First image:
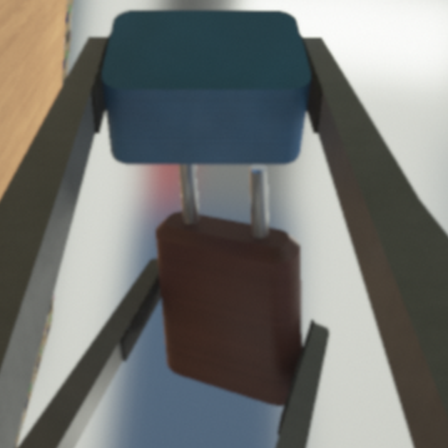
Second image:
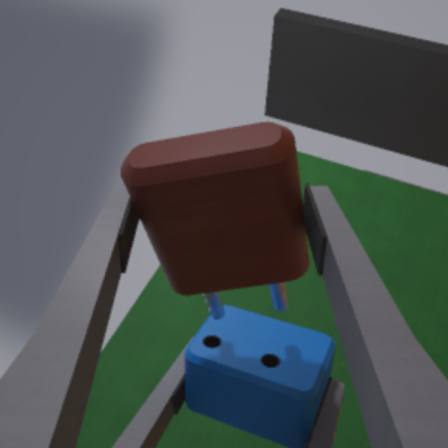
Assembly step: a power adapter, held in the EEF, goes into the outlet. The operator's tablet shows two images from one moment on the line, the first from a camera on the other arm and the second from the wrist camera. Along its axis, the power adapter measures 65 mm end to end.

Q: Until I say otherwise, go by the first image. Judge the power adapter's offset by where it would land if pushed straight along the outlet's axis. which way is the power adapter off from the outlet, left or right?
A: left
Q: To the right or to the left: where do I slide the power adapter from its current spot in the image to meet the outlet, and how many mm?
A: To the right, 1 mm
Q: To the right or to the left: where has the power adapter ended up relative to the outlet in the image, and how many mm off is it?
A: To the left, 1 mm
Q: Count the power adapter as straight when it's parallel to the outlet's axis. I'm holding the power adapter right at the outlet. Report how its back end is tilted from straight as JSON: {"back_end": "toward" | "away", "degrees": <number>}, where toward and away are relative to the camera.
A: {"back_end": "toward", "degrees": 21.2}
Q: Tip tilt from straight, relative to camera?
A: 21.2° away from the camera.
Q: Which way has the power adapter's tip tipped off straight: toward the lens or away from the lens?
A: Away from the lens, by 21.2°.
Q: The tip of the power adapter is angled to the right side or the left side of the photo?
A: It is angled to the left side.
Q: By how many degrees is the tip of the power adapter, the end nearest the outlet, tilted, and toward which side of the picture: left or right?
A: 4.7° to the left
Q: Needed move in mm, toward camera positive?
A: 5 mm
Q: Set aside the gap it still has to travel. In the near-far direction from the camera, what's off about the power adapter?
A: It's too far from the camera.
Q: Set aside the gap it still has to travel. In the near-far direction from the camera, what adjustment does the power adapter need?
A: Move it nearer the camera.
